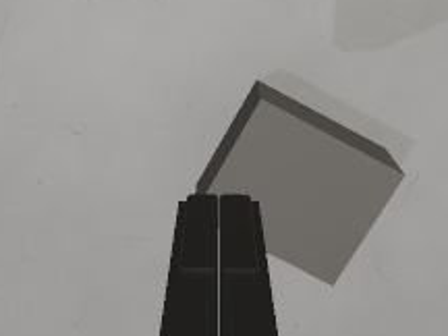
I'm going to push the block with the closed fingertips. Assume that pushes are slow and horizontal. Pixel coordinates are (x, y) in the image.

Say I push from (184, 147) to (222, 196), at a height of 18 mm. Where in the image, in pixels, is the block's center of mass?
(293, 180)

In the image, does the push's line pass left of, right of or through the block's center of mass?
Left of it

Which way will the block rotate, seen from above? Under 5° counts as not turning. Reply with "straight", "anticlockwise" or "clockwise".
anticlockwise
